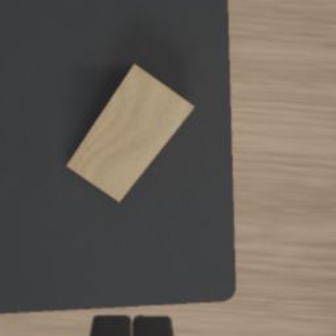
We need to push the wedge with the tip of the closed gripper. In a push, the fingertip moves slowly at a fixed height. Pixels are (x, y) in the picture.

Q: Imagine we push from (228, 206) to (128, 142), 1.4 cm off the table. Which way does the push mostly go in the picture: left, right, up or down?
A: left

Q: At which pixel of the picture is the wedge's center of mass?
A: (136, 123)

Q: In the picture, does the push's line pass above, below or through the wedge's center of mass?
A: Below it

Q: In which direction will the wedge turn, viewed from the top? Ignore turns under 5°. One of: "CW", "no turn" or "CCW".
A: CW
